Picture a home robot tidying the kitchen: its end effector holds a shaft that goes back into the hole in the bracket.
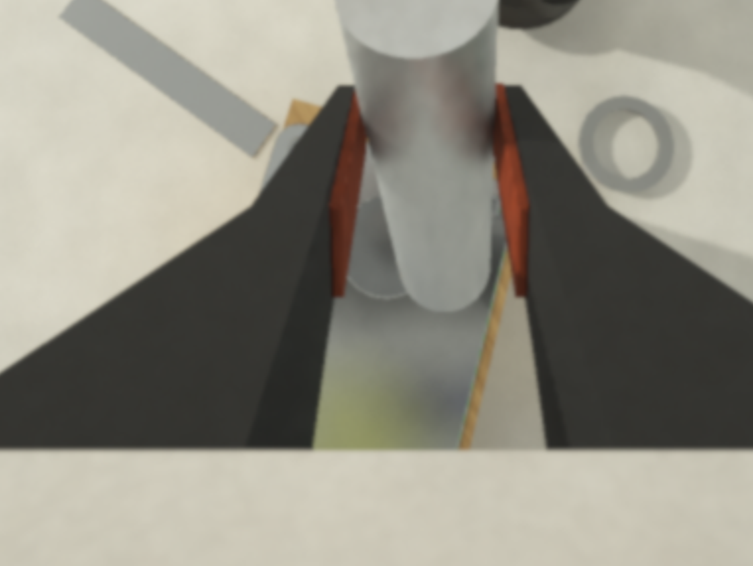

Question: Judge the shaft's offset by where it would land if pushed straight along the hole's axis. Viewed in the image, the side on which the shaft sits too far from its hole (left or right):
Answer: Right

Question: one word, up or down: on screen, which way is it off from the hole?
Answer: down

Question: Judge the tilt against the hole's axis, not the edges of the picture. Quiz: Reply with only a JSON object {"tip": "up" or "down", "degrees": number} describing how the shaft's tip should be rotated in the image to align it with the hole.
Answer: {"tip": "up", "degrees": 21}

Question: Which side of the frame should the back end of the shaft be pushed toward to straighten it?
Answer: Right

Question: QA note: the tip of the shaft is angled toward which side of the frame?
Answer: Right

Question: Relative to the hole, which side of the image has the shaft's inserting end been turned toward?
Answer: Right
